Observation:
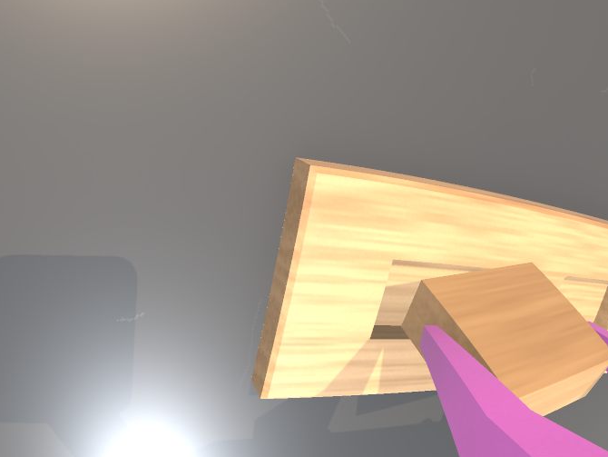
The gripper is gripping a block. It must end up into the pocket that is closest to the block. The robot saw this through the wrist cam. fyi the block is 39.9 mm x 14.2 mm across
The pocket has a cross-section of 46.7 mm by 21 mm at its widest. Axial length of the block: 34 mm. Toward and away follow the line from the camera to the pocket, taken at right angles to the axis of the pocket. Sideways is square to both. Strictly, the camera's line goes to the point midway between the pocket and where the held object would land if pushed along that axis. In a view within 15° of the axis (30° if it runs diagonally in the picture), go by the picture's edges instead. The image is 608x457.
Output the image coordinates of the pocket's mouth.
(453, 303)

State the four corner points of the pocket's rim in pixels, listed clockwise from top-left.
(392, 259), (522, 271), (498, 338), (369, 339)

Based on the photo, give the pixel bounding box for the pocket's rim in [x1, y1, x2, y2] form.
[369, 259, 522, 339]

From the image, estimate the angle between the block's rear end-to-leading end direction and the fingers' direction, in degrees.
23 degrees

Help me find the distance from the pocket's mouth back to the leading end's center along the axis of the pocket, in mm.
6.3 mm

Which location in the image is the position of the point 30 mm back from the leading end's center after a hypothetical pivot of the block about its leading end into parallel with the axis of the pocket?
(554, 355)

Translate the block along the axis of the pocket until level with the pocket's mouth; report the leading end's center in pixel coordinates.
(456, 281)

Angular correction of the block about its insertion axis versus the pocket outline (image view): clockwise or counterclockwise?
clockwise

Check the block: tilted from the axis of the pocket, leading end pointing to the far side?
No

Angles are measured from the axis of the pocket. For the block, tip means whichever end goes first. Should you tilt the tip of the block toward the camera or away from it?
away

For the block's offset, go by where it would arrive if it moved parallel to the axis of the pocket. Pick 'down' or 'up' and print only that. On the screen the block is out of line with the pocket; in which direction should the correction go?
down

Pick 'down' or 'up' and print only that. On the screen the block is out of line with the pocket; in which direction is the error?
up

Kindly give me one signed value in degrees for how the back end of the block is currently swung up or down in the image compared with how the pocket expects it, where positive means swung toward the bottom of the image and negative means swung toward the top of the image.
+11°

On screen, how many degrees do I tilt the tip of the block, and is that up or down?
11°, down

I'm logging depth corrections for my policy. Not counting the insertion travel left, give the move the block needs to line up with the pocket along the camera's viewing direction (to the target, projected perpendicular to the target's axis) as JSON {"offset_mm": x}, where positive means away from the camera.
{"offset_mm": 3.6}
